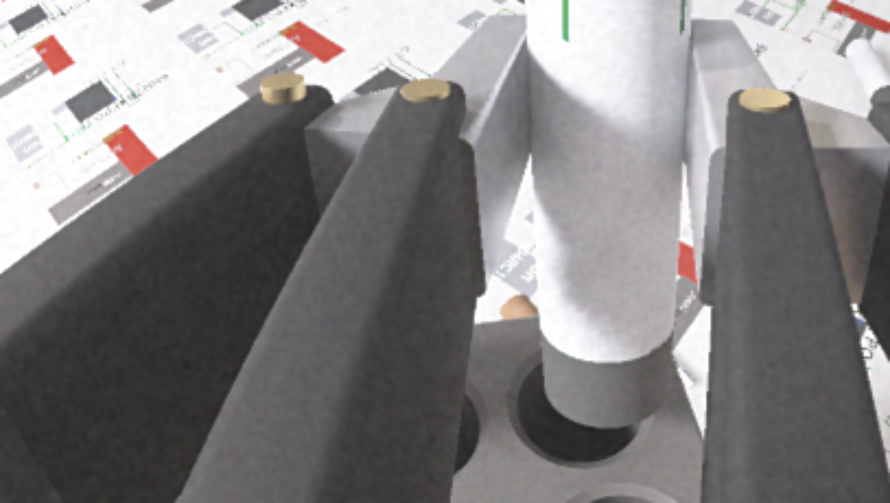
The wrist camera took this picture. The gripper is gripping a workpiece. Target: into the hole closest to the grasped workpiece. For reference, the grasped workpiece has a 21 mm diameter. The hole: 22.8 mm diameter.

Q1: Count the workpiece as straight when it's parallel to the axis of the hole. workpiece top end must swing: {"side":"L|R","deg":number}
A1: {"side":"R","deg":6}
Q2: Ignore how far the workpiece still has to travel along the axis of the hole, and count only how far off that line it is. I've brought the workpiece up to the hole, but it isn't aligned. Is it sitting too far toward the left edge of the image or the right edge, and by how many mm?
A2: The right edge, 4.1 mm
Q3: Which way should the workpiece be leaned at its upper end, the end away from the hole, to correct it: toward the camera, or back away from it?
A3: Toward the camera
